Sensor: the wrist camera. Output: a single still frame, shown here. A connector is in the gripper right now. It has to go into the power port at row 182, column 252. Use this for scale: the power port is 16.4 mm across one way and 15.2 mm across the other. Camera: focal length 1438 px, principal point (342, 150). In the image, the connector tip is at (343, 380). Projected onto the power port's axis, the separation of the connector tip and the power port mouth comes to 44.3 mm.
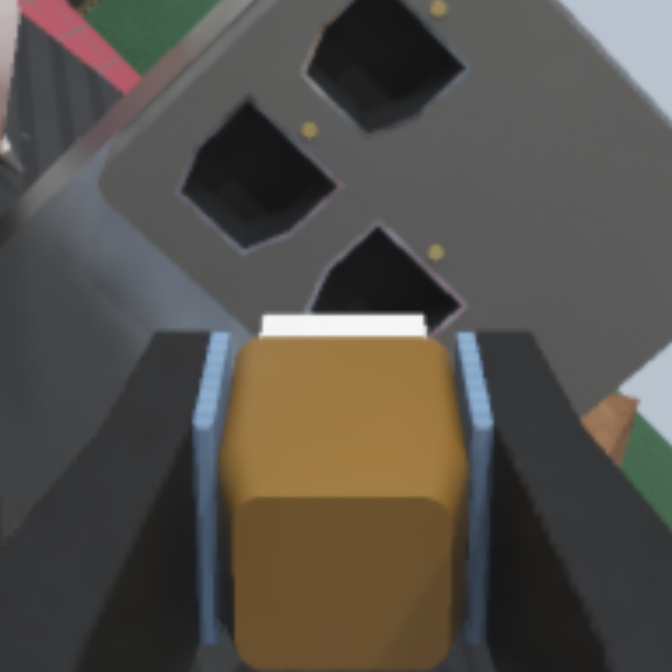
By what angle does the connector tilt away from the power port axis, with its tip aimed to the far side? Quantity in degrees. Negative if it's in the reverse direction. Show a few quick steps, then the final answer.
If it were straight, the connector would be seen about 27° from end-on
It's seen about 26° from end-on
Its back end leans 27 - 26 = 1° to the near side, so its tip points to the far side
=> 1
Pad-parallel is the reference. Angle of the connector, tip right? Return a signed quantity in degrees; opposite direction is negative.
0
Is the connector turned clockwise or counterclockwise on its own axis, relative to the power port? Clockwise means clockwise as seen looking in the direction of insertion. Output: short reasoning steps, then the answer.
Across its tip, its midline runs from (265, 380) to (421, 380)
Matched to the power port, that would run from (288, 328) to (397, 430)
So it's rolled about 46° counterclockwise
=> Counterclockwise
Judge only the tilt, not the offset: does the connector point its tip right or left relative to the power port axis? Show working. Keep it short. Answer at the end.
Tip at (343, 380)
30 mm back along its center line: (342, 540)
If it were straight, that would be at (354, 546)
The difference has a component of 11.6 px left
At about 11.99 px/mm, that's 11.6 / 11.99 = 1.0 mm
Its back end leans asin(1.0 / 30) = 2° that way, so its tip points right
=> Right
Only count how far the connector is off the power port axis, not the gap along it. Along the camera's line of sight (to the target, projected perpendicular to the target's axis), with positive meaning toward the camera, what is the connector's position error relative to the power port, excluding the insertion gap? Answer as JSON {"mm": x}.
{"mm": -5.9}
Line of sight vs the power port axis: 19°
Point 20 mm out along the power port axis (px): (247, 239)
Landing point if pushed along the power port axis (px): (333, 225)
